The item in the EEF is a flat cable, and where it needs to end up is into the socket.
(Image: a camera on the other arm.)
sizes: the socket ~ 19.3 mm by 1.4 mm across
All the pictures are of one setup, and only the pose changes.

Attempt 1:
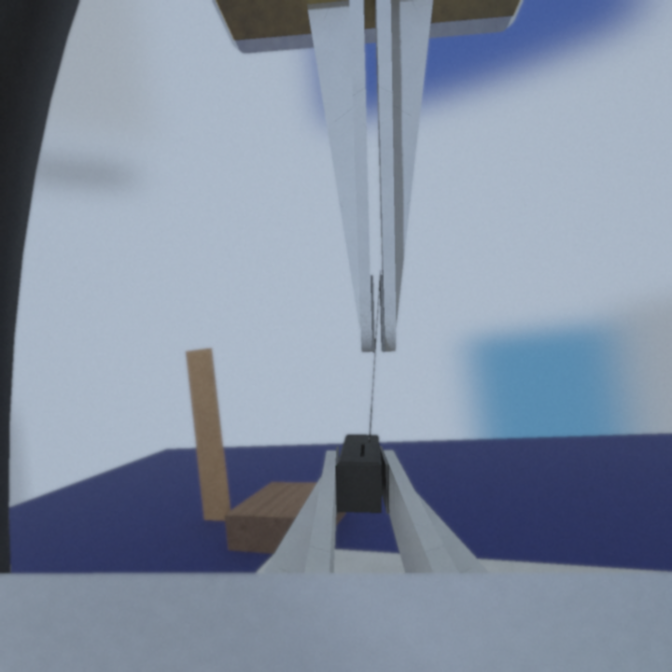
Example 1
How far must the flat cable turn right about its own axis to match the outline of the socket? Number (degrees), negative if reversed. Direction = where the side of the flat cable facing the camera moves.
0
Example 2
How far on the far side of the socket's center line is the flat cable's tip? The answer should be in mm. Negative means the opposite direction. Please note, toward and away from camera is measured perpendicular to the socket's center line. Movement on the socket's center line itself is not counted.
-9.8
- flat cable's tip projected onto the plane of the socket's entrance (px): (369, 456)

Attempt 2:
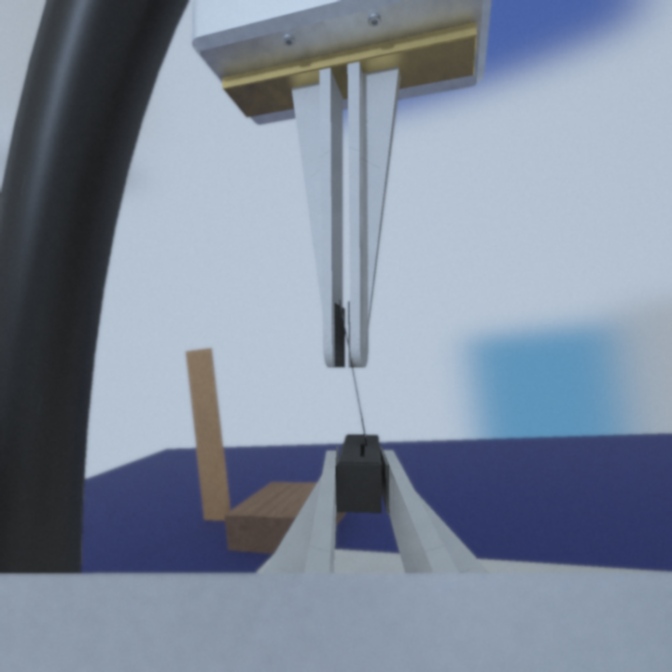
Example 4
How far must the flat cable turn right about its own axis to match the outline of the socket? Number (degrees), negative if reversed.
-2
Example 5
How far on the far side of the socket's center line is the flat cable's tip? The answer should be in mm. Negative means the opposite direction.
13.6
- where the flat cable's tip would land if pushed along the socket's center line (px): (366, 441)

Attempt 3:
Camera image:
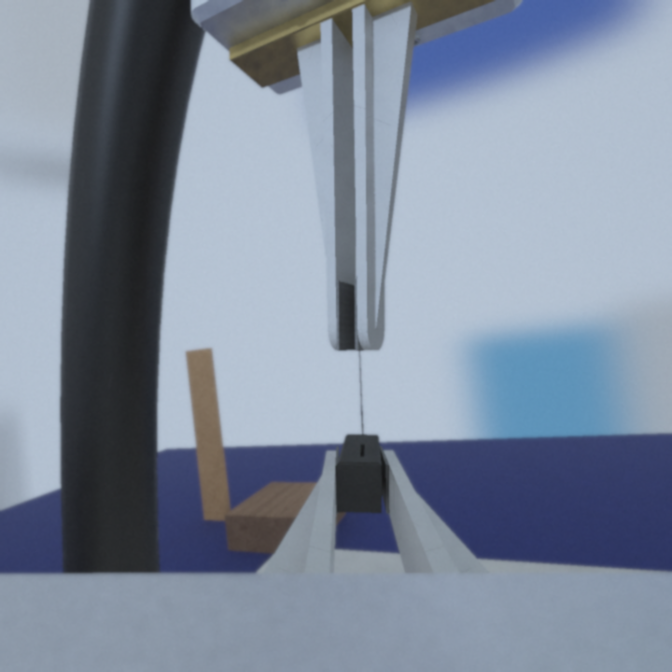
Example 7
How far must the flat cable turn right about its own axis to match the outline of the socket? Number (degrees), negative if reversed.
-2
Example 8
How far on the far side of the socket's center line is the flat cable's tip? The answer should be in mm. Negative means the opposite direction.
0.0
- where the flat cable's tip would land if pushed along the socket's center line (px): (362, 449)

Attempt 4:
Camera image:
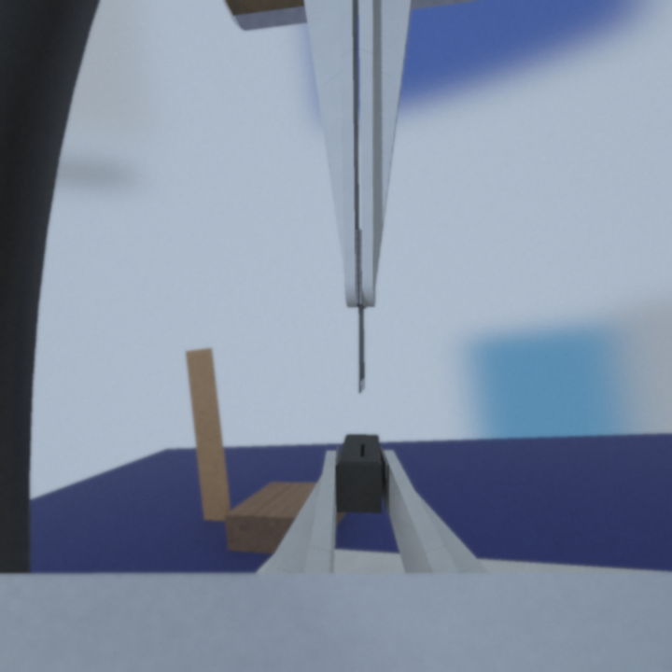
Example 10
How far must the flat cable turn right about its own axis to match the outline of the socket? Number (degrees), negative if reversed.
4
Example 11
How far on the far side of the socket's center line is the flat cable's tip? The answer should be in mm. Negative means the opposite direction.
-5.1
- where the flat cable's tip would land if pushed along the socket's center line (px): (362, 453)
